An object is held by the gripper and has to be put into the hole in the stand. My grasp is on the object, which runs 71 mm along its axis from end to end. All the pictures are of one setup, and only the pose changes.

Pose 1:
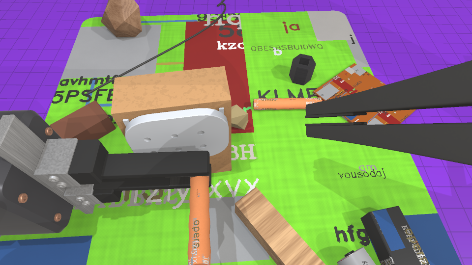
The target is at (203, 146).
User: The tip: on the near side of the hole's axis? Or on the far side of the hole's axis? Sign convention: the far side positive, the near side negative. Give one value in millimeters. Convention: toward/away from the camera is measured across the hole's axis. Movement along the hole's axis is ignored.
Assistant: 0.0
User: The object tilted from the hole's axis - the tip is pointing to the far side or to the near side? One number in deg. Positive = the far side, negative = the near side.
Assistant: 9.2
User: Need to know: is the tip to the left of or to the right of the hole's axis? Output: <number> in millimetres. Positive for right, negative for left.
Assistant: -2.6
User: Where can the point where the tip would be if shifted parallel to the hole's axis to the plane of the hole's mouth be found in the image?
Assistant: (199, 146)
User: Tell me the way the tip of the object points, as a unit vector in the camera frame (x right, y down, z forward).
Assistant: [-0.08, -0.74, 0.67]

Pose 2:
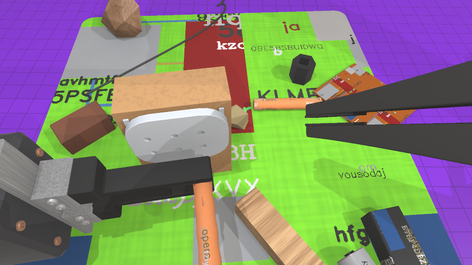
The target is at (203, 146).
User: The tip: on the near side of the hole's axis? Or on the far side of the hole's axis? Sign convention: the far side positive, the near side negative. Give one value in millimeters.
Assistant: -1.2
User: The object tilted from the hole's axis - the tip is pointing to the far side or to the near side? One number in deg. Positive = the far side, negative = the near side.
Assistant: 5.4
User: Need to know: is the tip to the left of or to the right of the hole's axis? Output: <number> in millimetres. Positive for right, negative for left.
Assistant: -2.9
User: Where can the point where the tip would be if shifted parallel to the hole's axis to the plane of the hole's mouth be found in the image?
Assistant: (198, 145)
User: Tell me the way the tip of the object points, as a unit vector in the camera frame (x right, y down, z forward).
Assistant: [-0.16, -0.77, 0.61]

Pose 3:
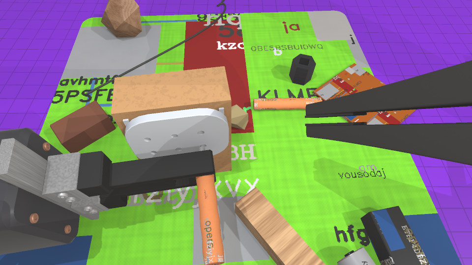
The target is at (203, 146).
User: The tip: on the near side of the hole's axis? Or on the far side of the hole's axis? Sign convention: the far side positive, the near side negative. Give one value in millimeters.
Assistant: 1.1
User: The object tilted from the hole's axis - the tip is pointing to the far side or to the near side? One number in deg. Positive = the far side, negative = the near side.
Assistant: 0.0
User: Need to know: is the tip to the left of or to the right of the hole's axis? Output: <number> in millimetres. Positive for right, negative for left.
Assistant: -1.1
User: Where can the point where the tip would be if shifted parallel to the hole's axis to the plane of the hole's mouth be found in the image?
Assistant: (201, 147)
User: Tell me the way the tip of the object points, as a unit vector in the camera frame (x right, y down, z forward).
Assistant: [-0.16, -0.83, 0.54]

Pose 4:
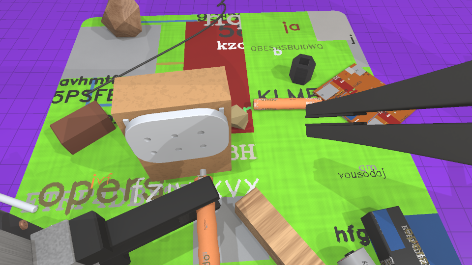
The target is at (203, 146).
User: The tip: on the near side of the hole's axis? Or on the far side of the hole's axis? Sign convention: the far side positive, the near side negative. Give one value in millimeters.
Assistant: 0.2
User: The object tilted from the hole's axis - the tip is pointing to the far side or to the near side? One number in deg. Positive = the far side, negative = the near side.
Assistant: -2.3
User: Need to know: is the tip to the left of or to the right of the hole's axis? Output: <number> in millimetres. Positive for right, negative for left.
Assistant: -1.9
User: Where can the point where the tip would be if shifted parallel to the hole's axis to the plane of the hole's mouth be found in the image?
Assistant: (200, 146)
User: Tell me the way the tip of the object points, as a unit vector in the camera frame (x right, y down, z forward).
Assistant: [-0.13, -0.85, 0.51]

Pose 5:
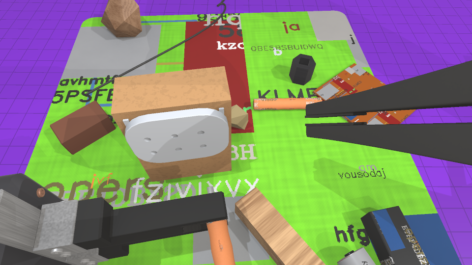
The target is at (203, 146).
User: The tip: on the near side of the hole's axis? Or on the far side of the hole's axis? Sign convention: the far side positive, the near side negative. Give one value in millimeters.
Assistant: -1.4
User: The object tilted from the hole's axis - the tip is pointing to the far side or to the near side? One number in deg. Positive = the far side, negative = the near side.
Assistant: -0.9
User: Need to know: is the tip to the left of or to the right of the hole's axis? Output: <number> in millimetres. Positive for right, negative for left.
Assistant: 1.2
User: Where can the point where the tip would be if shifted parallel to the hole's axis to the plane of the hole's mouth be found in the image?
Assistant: (204, 144)
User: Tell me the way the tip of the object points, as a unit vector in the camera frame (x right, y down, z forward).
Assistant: [-0.23, -0.83, 0.51]

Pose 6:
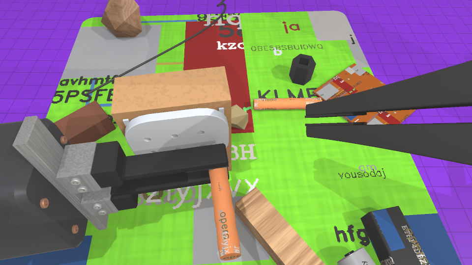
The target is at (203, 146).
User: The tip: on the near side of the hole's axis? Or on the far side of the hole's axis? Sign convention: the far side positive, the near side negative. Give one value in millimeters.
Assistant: -0.6
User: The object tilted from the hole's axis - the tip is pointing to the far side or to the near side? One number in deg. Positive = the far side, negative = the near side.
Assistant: 7.4
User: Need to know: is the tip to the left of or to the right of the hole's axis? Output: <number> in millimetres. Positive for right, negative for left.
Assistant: 7.3
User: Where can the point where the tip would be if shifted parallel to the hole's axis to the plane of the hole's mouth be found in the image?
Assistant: (214, 144)
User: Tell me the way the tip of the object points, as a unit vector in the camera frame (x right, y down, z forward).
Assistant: [-0.16, -0.75, 0.64]

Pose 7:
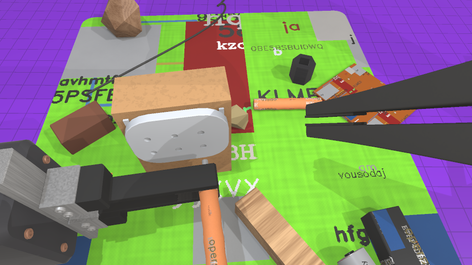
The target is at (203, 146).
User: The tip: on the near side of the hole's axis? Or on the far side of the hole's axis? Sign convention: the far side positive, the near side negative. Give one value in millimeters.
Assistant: 0.0
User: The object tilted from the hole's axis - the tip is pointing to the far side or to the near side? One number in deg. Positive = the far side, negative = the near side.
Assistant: 0.0
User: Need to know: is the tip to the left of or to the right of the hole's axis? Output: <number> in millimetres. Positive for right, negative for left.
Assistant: 0.0
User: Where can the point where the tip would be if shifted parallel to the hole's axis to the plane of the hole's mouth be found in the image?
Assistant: (203, 146)
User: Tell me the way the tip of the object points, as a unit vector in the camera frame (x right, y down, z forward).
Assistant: [-0.16, -0.83, 0.54]

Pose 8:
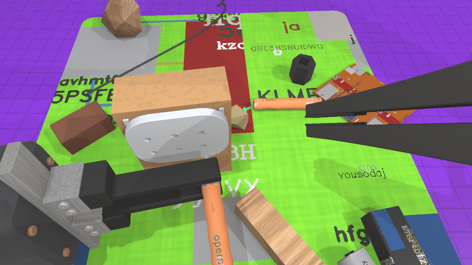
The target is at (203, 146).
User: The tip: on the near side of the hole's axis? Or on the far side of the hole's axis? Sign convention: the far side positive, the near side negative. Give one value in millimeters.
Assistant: -0.6
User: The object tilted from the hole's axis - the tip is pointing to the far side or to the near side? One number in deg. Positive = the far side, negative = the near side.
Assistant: -3.6
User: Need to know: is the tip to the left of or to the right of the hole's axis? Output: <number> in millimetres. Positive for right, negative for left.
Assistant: 1.3
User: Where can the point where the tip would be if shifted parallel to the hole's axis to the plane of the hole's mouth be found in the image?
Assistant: (205, 145)
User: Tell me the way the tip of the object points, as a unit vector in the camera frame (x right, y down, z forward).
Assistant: [-0.19, -0.86, 0.48]
